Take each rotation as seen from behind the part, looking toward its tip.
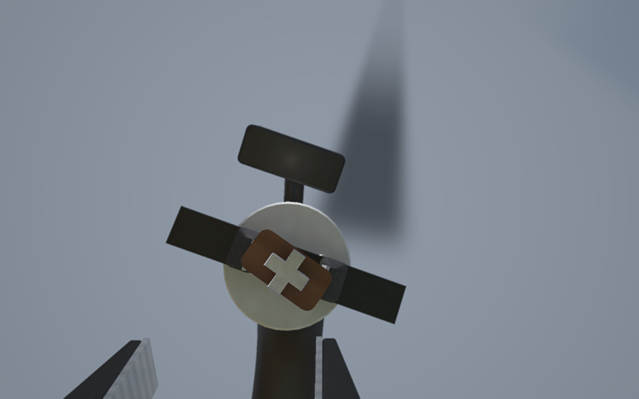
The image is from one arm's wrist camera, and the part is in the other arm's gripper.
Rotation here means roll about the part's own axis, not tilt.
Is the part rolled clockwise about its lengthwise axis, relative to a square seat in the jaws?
No
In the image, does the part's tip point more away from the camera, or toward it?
Toward
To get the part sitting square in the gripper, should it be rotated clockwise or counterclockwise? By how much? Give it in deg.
Clockwise, 15°
